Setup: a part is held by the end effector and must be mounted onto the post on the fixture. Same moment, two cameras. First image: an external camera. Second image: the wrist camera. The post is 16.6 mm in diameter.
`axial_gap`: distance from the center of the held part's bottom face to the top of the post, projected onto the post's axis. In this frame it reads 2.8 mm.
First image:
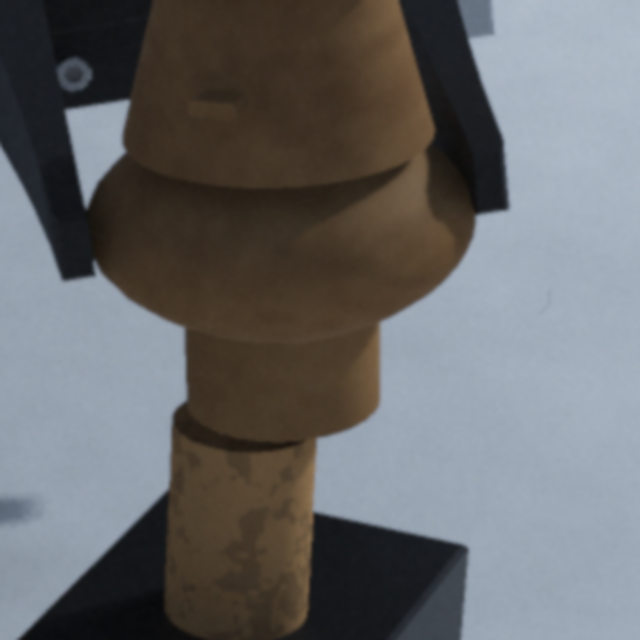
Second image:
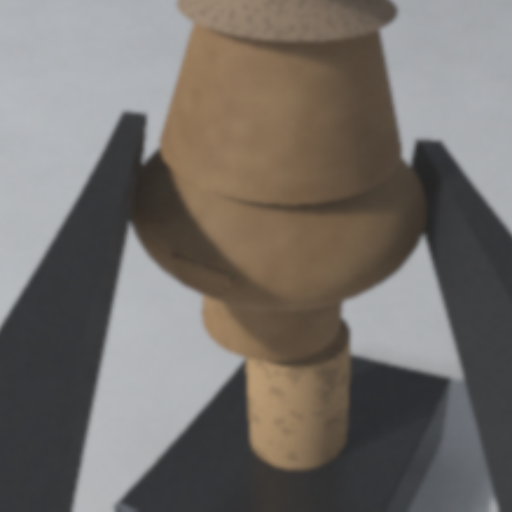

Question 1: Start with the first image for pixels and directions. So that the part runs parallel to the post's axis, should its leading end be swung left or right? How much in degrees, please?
4° left

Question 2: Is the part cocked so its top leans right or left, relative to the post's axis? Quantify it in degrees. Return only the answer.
4° left

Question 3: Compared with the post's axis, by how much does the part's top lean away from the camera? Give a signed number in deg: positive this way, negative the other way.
1
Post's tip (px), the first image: (244, 420)
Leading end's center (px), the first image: (283, 402)
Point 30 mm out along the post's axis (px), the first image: (257, 170)
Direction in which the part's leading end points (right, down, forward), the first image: [0.05, 0.88, 0.46]
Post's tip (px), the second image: (298, 333)
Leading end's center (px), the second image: (271, 317)
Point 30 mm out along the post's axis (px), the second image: (296, 170)
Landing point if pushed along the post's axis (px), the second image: (271, 330)
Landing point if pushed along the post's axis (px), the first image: (282, 424)

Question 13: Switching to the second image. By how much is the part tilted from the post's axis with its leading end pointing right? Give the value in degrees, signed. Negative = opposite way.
-4

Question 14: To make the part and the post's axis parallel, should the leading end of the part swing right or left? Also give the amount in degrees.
4° right

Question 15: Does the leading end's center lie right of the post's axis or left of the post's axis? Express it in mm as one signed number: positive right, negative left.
-4.2

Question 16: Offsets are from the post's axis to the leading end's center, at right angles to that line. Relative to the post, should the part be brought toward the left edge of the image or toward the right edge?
It should be brought toward the right edge.
